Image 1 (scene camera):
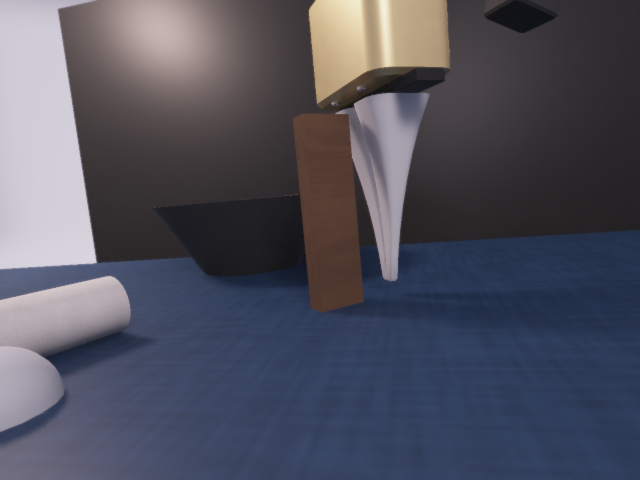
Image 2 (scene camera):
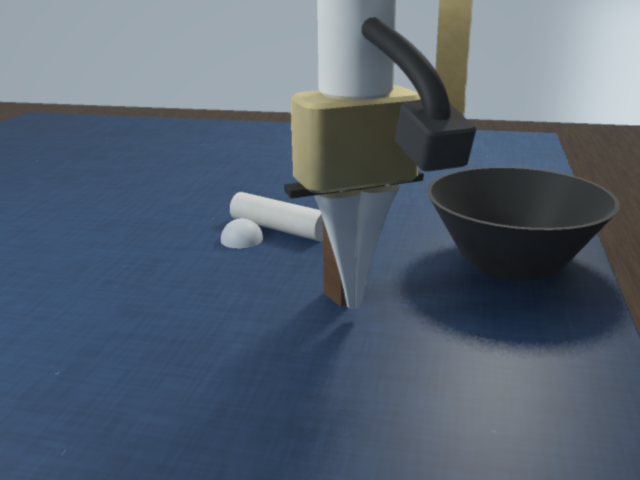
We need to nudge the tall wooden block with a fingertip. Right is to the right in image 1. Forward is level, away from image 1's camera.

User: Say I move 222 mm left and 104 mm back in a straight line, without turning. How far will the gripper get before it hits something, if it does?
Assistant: About 6 mm
